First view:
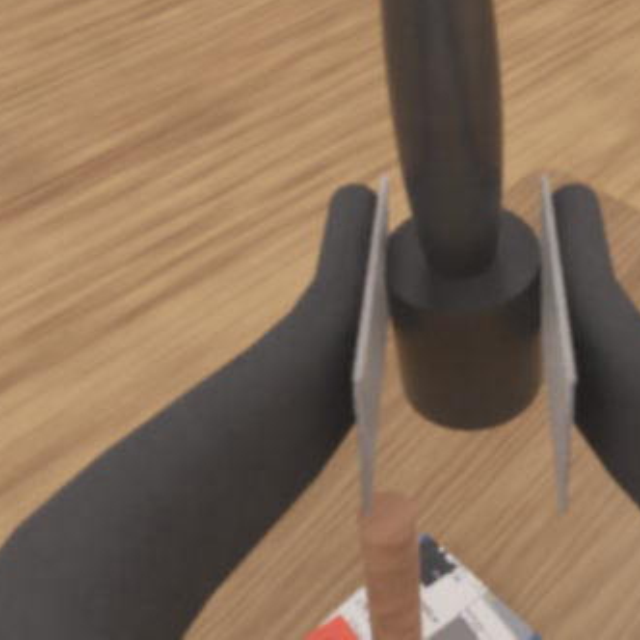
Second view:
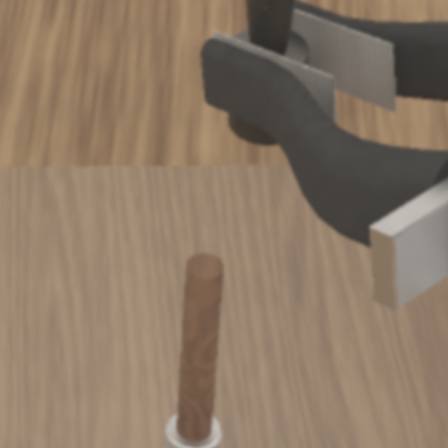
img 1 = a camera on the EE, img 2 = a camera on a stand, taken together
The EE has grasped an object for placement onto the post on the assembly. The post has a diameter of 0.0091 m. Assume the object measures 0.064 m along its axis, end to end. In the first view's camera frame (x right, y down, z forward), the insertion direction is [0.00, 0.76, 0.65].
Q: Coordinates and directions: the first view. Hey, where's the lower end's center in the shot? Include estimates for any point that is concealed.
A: (472, 373)
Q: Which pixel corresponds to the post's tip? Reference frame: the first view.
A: (387, 517)
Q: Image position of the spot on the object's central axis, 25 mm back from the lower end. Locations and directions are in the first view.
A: (457, 225)
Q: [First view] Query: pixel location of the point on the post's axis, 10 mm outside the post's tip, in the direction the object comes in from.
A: (383, 478)
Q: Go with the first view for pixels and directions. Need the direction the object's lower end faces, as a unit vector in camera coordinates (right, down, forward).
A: [0.07, 0.76, 0.65]
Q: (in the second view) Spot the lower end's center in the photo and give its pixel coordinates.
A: (266, 121)
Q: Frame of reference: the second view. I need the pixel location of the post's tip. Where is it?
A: (204, 265)
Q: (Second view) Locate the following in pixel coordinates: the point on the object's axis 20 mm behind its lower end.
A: (268, 51)
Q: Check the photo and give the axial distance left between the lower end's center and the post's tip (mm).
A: 38.9
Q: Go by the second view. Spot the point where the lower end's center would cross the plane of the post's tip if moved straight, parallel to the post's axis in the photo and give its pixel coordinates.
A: (255, 252)
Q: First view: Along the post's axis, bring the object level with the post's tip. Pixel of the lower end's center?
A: (470, 543)
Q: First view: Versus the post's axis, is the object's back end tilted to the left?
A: Yes
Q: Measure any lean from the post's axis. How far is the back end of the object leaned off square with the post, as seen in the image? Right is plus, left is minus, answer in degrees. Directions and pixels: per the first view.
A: -4°
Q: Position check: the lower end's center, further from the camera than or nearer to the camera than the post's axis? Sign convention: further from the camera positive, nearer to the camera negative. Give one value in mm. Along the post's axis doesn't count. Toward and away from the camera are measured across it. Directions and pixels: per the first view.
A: -5.1
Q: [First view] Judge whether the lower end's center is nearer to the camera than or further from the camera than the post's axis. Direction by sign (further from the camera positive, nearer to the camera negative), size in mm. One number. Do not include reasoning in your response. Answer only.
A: -5.1
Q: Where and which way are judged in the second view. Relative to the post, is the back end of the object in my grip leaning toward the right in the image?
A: No
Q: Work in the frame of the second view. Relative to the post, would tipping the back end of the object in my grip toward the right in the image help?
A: Yes
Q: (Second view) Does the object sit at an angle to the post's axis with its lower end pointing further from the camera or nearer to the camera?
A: Further
